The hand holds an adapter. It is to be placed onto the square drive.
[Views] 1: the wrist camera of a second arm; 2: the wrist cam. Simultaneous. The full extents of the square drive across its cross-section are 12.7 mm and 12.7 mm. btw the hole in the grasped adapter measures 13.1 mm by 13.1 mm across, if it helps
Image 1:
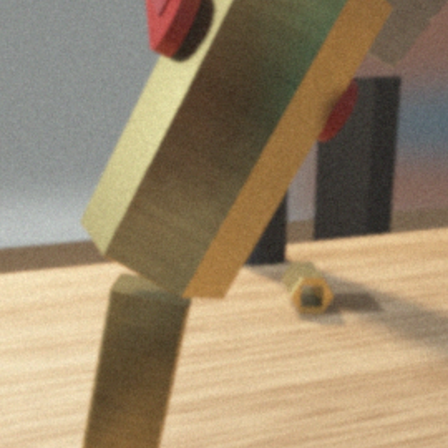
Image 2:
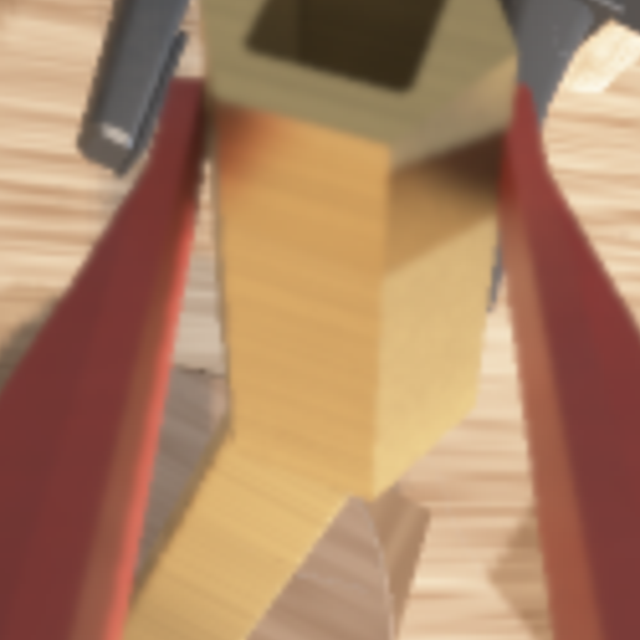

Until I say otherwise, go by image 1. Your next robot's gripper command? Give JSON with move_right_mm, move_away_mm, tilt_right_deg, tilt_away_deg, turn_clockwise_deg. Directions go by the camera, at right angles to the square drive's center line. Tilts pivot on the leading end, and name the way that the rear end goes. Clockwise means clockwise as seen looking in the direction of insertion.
{"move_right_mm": 1.2, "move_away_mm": 1.9, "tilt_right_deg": -17, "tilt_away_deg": 1, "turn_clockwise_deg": 0}
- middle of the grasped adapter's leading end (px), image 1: [151, 261]
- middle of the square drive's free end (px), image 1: [153, 288]
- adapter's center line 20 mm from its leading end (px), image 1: [213, 144]
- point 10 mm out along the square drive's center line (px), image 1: [165, 227]
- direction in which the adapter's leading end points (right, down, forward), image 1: [-0.45, 0.82, 0.34]
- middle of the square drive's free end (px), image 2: [312, 401]
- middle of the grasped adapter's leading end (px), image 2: [344, 364]
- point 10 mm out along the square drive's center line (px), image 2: [342, 352]
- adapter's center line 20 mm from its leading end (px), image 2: [347, 232]
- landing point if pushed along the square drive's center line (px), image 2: [330, 386]
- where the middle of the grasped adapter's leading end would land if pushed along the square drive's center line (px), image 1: [145, 290]
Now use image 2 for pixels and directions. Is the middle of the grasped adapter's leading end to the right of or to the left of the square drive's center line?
right
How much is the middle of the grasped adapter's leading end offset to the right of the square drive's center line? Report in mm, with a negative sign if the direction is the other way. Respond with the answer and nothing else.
+1.7
